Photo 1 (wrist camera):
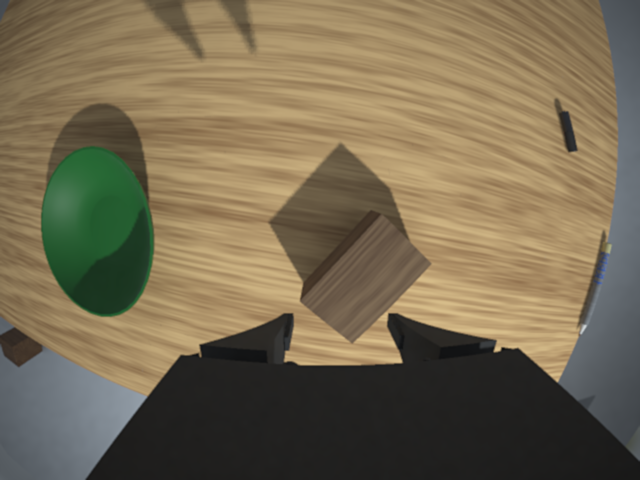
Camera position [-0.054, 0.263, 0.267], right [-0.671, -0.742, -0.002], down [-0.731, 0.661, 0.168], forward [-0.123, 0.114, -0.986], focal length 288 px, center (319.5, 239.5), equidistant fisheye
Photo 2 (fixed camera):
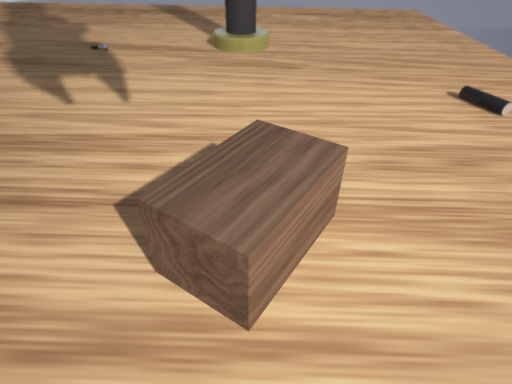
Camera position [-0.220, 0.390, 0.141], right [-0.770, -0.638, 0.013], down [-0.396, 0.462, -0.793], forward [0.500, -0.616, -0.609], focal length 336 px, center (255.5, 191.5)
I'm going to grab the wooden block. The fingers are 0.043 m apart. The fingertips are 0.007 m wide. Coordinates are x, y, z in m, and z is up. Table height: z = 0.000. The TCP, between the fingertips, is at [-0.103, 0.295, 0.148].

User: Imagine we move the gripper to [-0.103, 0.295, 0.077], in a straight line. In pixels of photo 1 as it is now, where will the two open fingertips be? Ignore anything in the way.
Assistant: [302, 275] and [365, 276]

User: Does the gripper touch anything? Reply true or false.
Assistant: false
